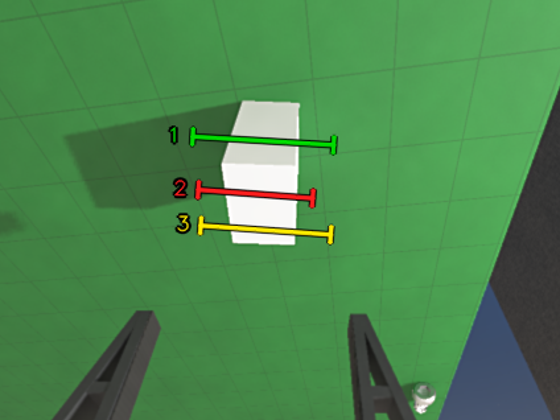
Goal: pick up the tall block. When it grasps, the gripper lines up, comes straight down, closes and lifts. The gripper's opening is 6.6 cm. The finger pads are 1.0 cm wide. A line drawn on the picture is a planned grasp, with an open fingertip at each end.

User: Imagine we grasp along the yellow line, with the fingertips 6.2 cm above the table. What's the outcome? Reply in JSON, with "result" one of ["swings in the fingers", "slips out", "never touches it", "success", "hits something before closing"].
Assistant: {"result": "success"}
